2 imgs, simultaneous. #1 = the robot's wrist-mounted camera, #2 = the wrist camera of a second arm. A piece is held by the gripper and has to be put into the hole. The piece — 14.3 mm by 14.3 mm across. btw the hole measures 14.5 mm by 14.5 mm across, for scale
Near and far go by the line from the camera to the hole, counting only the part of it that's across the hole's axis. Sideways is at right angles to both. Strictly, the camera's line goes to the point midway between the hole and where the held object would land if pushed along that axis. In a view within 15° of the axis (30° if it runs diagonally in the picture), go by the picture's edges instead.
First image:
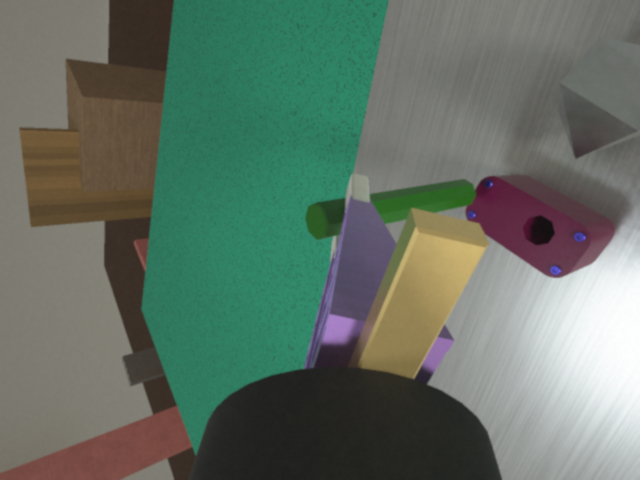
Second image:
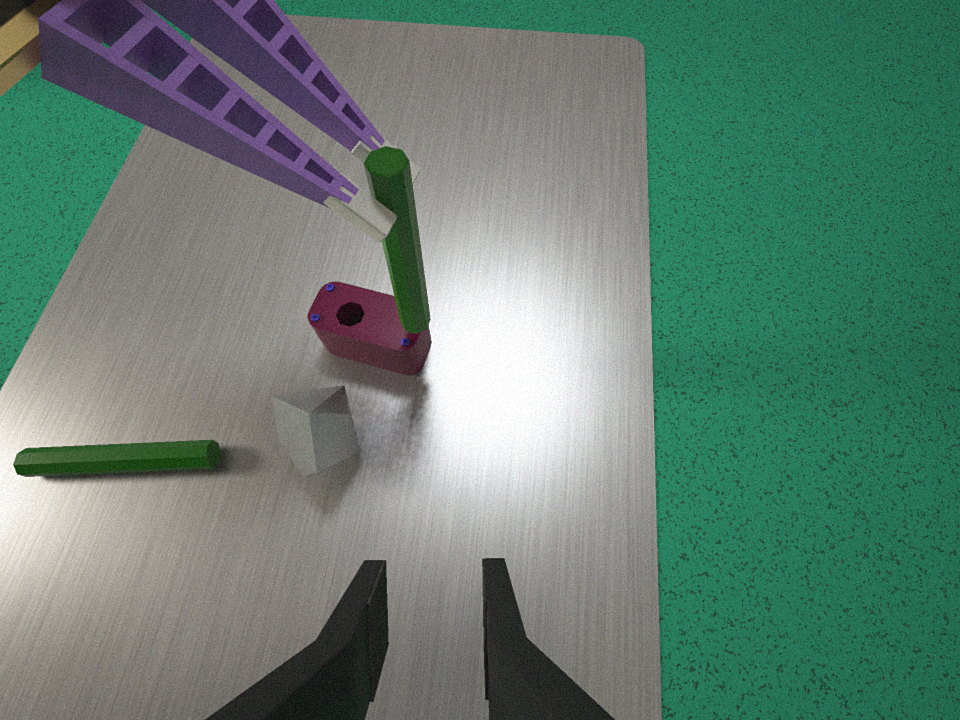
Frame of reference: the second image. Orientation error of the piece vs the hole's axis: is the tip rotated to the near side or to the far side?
near side
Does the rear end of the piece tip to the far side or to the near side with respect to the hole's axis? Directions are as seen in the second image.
far side
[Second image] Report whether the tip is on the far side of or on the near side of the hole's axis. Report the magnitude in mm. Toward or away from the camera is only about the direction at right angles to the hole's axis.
24.3 mm to the near side
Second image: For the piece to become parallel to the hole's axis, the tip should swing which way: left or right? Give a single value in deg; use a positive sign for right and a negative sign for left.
2
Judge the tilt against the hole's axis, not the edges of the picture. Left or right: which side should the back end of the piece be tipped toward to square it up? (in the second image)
Left
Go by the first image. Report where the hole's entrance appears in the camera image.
[538, 230]
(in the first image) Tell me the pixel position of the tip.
[464, 192]
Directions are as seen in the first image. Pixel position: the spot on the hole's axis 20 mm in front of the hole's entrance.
[519, 235]
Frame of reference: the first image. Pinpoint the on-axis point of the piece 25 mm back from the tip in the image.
[435, 198]
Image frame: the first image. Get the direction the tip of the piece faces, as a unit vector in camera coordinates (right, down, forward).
[0.80, -0.17, 0.58]
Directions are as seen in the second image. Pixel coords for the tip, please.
[415, 321]
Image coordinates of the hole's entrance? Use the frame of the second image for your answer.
[350, 314]
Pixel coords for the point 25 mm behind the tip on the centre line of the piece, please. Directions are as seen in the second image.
[410, 292]
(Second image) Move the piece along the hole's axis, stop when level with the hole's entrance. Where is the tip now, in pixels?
[418, 332]
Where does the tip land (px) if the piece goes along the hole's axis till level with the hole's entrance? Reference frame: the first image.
[475, 191]
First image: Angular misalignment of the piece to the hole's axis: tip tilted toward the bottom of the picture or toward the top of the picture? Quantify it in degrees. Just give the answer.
3° up
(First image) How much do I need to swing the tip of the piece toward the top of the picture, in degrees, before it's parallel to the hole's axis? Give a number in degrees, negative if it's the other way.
-3
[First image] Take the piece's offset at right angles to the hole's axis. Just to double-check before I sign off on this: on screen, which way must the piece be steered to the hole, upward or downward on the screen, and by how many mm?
Downward, 25.6 mm
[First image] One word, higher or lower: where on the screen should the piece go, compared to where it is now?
lower
